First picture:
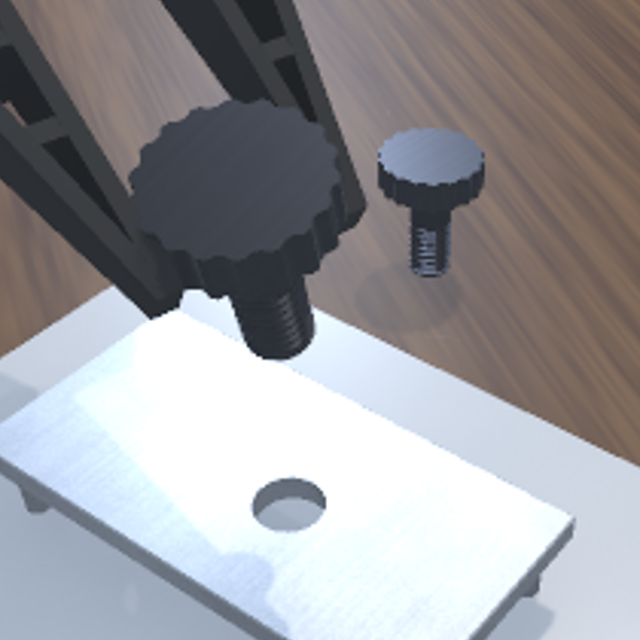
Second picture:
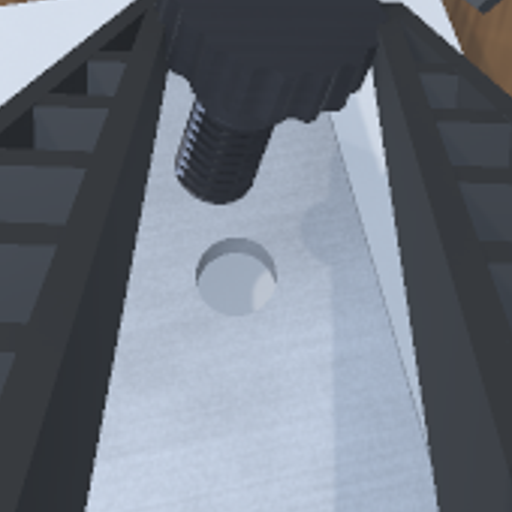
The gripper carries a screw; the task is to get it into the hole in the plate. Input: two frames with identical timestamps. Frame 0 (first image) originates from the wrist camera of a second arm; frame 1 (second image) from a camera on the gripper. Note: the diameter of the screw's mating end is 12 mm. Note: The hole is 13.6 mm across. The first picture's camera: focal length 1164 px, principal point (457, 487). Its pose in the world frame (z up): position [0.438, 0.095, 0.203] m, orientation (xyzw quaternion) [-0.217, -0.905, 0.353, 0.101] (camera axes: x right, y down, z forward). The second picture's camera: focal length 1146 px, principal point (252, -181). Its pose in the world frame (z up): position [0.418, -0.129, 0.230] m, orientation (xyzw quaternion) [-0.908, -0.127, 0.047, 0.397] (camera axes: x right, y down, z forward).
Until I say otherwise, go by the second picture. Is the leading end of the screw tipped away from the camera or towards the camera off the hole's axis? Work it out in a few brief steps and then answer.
Leading end at (213, 171)
30 mm back along its center line: (265, 24)
If it were straight, that would be at (211, 46)
The difference has a component of 27.1 px away from the camera
At about 6.42 px/mm, that's 27.1 / 6.42 = 4.2 mm
Its tail end leans asin(4.2 / 30) = 8° that way, so its leading end points towards the camera
Final answer: towards

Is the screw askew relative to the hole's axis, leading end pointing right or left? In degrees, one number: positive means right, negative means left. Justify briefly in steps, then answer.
Leading end at (213, 171)
30 mm back along its center line: (265, 24)
If it were straight, that would be at (211, 46)
The difference has a component of 54.1 px right
At about 7.84 px/mm, that's 54.1 / 7.84 = 6.9 mm
Its tail end leans asin(6.9 / 30) = 13° that way, so its leading end points left
Final answer: -13

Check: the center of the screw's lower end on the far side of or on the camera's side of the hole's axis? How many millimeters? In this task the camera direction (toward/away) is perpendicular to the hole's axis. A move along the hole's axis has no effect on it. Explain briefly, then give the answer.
The second picture: leading end at (213, 171), hole at (236, 275)
The first picture: leading end at (279, 332), hole at (289, 504)
Let g be the gap along the axis, d the offset away from the second picture's camera, and s the offset to the right in the second picture
s ≈ -3.4 mm
In the second picture it looks 13.8 mm out along the axis: 0.43 g + 0.9 d + 0.02 s = 13.8
In the first picture it looks 27.8 mm out along the axis: 0.68 g - 0.61 d - 0.41 s = 27.8
Solving: g = 36.9 mm, d = -2.2 mm
Final answer: camera's side, 2.2 mm
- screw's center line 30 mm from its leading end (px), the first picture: (242, 207)
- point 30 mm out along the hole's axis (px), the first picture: (275, 381)
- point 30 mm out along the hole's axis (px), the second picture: (237, 182)
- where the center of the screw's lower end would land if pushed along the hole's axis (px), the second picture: (215, 289)
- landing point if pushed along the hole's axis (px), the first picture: (296, 488)

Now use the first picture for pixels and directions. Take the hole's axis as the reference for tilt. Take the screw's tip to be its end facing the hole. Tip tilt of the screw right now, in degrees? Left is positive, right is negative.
-6°

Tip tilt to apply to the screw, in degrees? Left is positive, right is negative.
+6°

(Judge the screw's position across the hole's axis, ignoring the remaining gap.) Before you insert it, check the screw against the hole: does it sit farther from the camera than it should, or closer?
Farther
